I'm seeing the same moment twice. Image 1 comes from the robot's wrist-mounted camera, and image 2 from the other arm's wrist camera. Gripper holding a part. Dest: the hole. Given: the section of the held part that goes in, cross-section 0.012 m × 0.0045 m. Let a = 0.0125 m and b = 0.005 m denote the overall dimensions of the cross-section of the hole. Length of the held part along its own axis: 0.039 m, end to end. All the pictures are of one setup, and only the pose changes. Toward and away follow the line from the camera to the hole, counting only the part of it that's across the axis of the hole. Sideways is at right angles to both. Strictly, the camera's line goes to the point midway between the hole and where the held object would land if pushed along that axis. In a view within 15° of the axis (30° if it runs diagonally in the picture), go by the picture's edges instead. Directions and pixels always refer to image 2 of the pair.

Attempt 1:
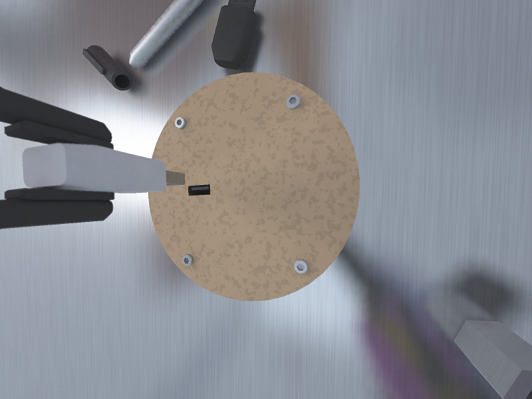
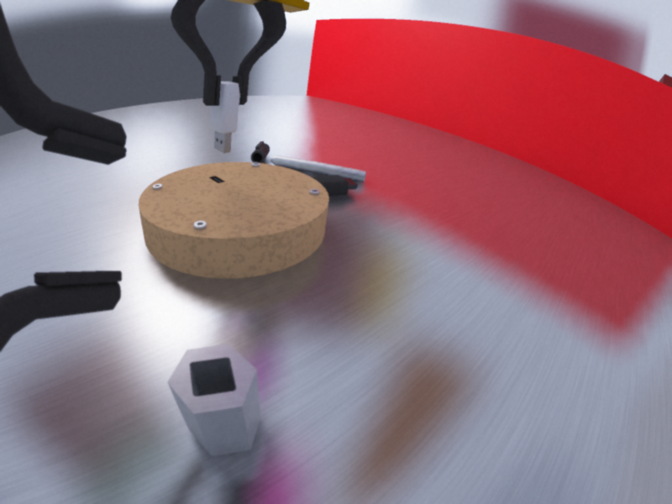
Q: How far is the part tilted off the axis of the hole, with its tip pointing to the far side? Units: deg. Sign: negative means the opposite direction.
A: 3
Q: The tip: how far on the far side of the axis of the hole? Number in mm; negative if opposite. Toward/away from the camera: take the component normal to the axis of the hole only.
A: 1.8
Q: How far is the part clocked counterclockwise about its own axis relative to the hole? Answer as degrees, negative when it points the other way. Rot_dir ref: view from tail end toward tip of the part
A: 0
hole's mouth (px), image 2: [216, 179]
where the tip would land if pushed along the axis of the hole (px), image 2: [222, 178]

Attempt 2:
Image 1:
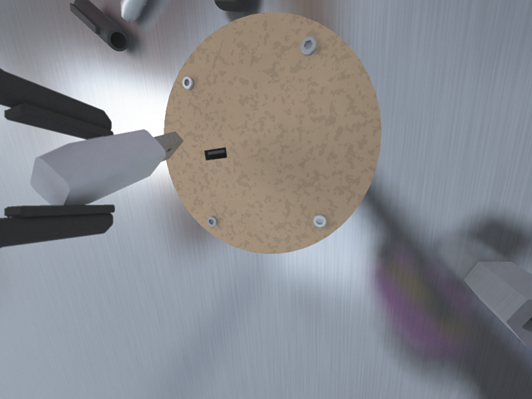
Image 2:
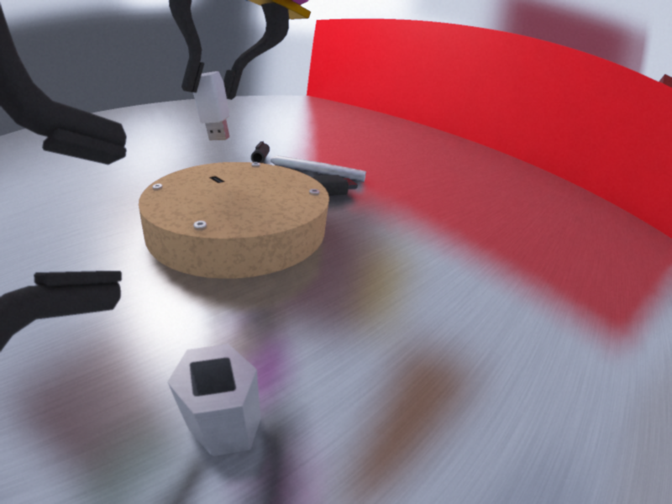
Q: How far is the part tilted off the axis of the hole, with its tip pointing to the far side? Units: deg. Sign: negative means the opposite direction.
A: 7
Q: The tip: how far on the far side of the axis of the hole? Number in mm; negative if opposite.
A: 4.8
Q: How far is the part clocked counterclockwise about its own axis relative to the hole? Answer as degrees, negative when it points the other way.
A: 29
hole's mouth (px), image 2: [216, 179]
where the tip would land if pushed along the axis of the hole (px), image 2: [219, 176]

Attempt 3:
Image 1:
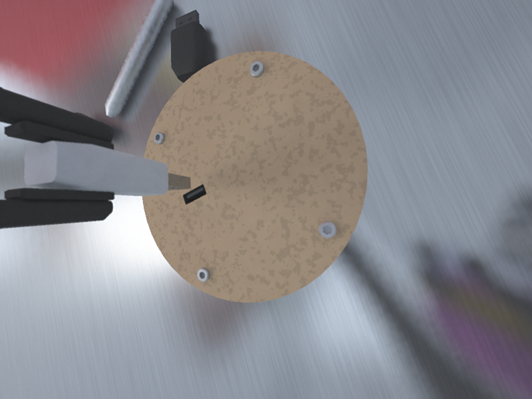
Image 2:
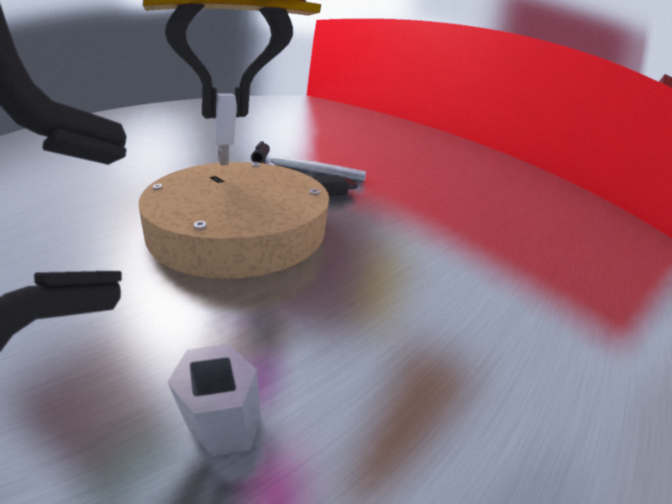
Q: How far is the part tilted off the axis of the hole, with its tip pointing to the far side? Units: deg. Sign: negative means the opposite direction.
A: 0
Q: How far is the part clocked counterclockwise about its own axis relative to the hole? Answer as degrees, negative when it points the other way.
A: -21
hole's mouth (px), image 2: [216, 179]
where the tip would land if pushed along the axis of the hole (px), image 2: [223, 179]

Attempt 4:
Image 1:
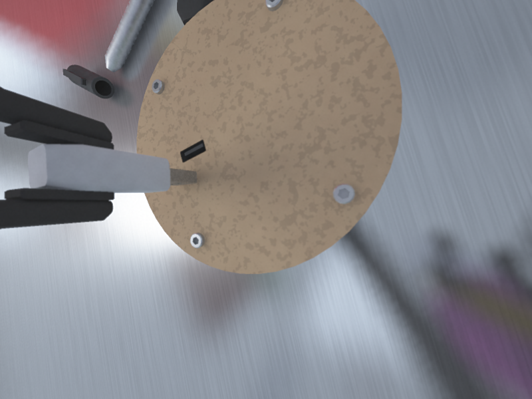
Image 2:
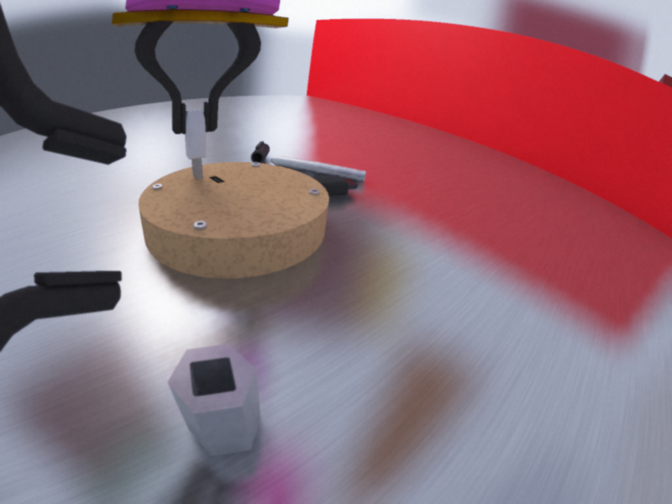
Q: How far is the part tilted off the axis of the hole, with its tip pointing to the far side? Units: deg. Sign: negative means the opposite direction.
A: -7
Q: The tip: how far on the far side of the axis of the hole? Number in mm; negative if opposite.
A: -0.6
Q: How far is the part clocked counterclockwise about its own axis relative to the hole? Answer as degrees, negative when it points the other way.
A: -16
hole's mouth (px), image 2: [216, 179]
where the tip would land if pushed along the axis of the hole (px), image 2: [198, 181]
